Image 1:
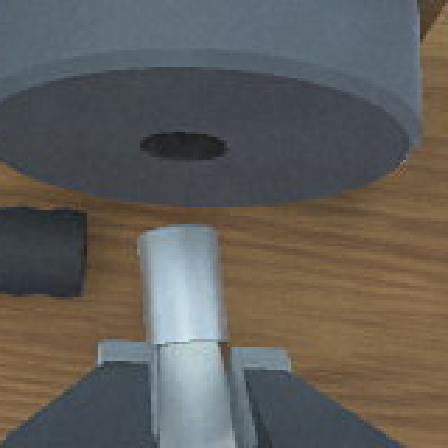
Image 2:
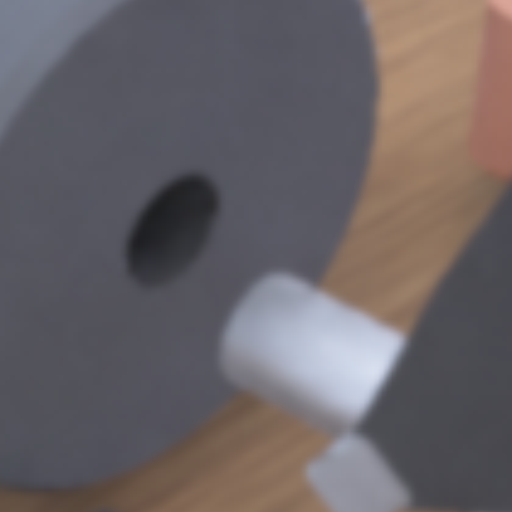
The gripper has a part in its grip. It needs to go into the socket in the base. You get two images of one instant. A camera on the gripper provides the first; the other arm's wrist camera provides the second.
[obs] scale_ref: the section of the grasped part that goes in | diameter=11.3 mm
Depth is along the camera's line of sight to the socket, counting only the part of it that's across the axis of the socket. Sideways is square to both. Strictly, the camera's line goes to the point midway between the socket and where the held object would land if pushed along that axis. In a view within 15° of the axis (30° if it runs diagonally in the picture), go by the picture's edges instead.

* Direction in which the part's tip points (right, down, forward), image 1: [-0.08, -0.96, 0.26]
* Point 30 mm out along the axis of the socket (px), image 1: (175, 360)
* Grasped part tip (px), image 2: (255, 325)
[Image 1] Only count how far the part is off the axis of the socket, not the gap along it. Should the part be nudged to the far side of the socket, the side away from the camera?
No
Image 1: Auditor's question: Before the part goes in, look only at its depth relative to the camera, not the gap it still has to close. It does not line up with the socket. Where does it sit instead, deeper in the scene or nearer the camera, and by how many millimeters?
Deeper in the scene, 4.6 mm
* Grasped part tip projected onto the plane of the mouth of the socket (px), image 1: (180, 157)
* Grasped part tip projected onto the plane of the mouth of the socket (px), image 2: (172, 268)
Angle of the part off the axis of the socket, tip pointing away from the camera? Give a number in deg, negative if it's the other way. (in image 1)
-0.9
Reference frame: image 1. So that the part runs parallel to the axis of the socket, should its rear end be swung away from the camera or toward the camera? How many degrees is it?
Toward, 0.9 deg
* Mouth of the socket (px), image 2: (173, 232)
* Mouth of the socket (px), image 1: (183, 147)
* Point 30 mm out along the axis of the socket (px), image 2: (411, 391)
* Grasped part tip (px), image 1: (177, 234)
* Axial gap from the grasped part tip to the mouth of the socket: 0.0114 m
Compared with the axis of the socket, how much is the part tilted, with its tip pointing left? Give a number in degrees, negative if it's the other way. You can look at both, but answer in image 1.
7.2
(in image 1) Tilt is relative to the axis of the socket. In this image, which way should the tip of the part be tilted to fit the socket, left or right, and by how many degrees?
Right, 7.2 degrees
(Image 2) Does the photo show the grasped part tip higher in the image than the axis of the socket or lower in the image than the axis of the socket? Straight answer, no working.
Lower
